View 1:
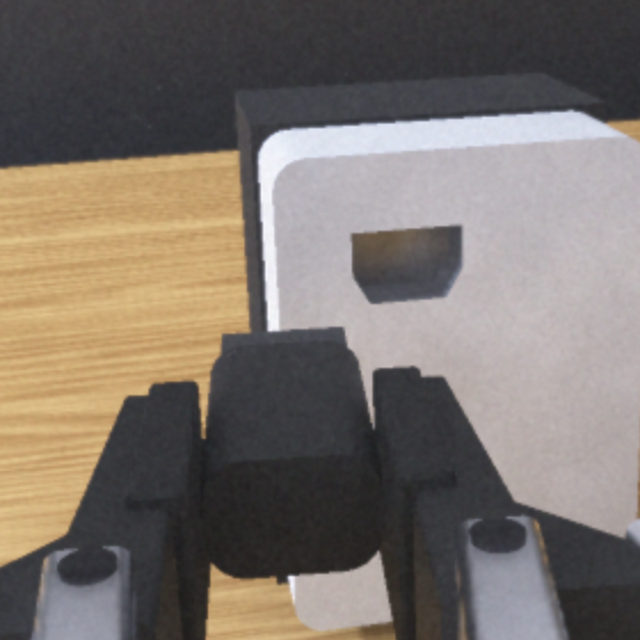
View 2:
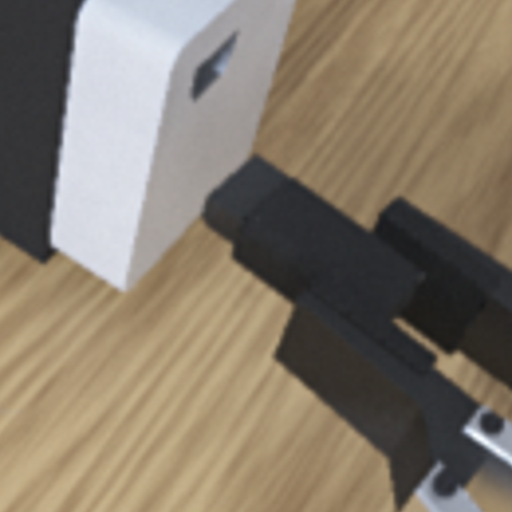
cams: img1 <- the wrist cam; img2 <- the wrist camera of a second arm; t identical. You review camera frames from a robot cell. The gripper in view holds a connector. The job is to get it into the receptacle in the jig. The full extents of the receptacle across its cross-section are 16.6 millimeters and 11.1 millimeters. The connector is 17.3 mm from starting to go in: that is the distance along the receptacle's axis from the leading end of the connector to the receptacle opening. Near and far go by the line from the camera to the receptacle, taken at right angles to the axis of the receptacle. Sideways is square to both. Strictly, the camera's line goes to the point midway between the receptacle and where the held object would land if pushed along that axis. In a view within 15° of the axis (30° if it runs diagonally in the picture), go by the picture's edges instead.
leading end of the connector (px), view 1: (285, 366)
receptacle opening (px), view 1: (407, 265)
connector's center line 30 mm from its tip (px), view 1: (291, 472)
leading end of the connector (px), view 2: (226, 191)
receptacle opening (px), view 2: (213, 68)
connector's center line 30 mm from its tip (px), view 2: (352, 283)
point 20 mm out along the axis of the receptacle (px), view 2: (297, 117)
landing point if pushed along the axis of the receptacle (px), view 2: (152, 146)
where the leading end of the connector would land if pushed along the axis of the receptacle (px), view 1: (272, 321)
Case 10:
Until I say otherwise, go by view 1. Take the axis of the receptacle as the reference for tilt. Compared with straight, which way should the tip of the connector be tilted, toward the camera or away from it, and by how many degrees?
Toward the camera, 2.2°
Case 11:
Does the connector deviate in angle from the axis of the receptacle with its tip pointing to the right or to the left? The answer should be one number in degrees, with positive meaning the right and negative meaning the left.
+4.6
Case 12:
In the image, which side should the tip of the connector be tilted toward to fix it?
Left
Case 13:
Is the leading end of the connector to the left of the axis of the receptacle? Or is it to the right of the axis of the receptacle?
left
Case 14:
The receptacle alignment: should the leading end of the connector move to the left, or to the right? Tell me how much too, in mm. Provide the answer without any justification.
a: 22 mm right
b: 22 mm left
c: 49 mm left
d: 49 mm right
a
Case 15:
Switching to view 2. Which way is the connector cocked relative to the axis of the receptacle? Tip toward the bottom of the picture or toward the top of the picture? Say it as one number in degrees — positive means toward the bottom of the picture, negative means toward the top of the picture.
-3.4
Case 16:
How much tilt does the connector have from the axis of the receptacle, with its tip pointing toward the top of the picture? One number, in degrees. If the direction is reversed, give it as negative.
+3.4
